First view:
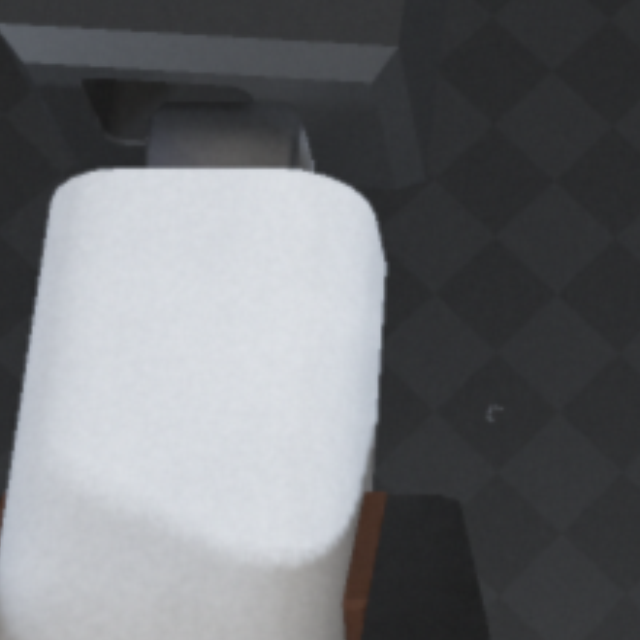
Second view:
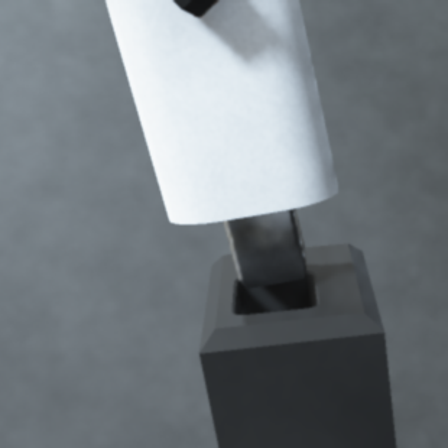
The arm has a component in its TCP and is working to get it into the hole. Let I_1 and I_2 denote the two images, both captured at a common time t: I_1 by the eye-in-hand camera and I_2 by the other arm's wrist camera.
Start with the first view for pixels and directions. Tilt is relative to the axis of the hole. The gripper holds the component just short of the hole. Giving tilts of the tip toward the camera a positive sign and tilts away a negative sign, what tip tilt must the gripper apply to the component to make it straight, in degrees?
+6°
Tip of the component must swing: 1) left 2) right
2
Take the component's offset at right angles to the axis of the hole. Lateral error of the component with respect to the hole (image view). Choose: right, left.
Right
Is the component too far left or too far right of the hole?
right
